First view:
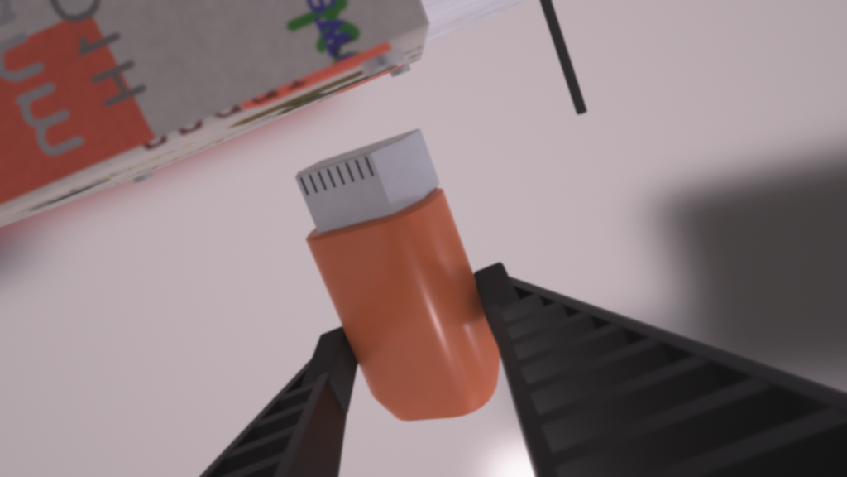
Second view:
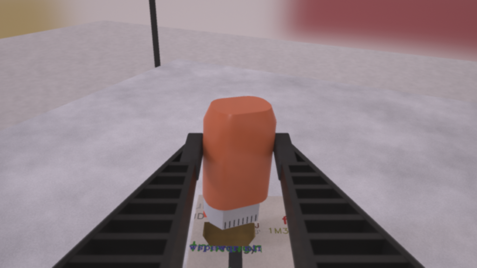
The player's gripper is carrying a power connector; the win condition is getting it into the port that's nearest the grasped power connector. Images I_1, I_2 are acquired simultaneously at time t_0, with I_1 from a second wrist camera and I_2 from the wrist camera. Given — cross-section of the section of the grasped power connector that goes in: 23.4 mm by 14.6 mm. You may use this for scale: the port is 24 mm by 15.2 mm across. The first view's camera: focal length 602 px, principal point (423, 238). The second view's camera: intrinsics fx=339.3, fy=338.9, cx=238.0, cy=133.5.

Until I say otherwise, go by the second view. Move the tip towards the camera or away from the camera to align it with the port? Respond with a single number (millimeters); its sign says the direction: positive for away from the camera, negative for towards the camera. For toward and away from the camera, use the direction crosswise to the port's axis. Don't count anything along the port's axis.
0.4

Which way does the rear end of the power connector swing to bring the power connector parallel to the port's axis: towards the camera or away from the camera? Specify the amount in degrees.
0°

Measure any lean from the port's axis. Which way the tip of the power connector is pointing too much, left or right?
It points too much to the left.

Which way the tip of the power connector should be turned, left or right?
It should be turned to the right.

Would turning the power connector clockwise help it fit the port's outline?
Yes.

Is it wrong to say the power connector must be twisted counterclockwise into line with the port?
Yes
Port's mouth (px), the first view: (335, 90)
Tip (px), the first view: (350, 154)
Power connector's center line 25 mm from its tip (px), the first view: (397, 275)
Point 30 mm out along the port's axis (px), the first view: (399, 240)
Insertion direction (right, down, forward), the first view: [-0.37, -0.90, -0.24]
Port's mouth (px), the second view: (229, 233)
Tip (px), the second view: (233, 214)
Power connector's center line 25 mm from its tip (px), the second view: (237, 167)
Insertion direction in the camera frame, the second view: [-0.02, 0.89, 0.45]
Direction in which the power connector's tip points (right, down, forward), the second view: [-0.06, 0.89, 0.45]
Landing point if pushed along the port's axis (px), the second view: (233, 234)
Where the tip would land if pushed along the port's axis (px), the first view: (325, 95)

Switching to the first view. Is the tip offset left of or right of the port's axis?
Left

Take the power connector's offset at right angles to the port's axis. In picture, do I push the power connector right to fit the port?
Yes
